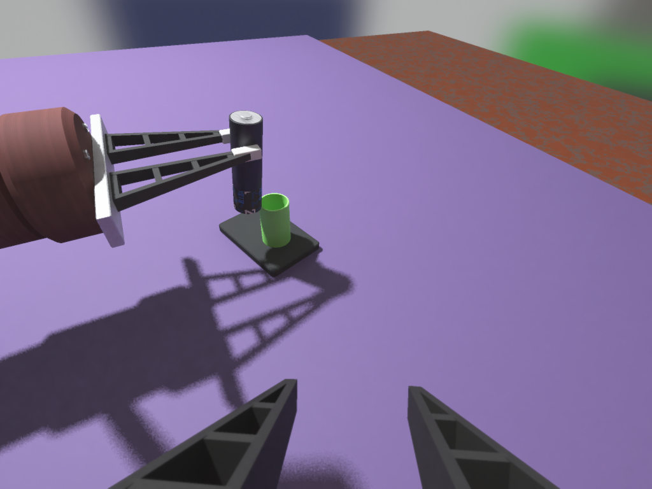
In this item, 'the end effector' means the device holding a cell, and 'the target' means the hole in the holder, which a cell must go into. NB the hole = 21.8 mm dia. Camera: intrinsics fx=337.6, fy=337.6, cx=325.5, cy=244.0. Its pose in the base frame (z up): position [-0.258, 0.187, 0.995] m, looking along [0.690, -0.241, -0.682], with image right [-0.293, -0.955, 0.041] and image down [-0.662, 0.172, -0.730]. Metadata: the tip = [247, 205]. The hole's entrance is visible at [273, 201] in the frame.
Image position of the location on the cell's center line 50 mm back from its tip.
[246, 146]

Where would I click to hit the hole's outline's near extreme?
[275, 209]

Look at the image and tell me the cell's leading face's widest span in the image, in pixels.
28 px

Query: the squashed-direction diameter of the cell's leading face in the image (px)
17 px

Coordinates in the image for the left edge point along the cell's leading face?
[233, 206]

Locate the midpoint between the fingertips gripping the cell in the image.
[252, 141]

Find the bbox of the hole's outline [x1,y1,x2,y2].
[259, 193, 287, 209]

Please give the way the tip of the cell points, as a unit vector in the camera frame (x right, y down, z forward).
[-0.14, 0.72, 0.68]

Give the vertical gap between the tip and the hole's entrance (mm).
2 mm

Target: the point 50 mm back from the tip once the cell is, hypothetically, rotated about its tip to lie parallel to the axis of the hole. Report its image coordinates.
[239, 145]

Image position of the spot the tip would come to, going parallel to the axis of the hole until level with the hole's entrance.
[248, 208]

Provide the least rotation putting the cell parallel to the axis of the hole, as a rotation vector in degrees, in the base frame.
[-5, 2, 0]

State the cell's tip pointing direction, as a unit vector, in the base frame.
[0.03, 0.10, -0.99]

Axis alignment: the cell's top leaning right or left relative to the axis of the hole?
Right

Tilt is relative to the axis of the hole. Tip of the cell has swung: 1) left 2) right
1

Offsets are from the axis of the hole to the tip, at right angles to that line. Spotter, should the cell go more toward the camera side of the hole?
No

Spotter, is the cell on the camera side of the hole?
Yes

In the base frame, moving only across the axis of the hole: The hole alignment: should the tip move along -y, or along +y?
-y

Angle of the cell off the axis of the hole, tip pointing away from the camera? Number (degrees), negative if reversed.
+1

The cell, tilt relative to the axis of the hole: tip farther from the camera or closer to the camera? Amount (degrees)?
Farther, 1 degree

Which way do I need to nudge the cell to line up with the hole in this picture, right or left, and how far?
Right, 20 mm

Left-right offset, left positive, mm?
20 mm

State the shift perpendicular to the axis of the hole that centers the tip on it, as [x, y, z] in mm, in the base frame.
[3.5, -20.6, 0.0]
